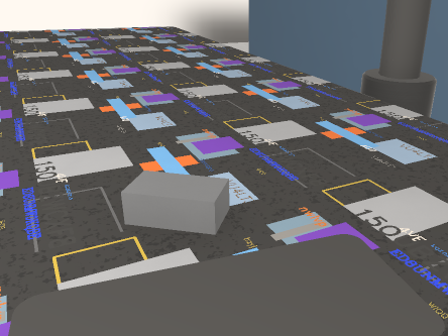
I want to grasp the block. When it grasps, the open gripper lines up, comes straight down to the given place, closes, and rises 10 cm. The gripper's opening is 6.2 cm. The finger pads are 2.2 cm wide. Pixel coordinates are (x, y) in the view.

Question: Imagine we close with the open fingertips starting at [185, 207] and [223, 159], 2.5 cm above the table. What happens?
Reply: The fingers miss it, and close on air.
